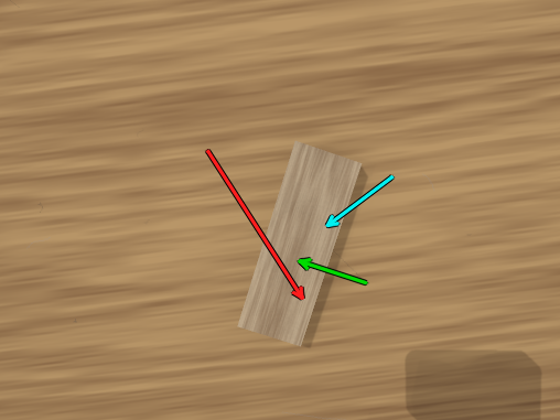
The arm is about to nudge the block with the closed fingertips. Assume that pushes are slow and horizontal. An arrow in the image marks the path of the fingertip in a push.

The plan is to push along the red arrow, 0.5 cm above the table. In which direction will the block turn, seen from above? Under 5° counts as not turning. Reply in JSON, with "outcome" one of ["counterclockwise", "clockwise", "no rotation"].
{"outcome": "counterclockwise"}
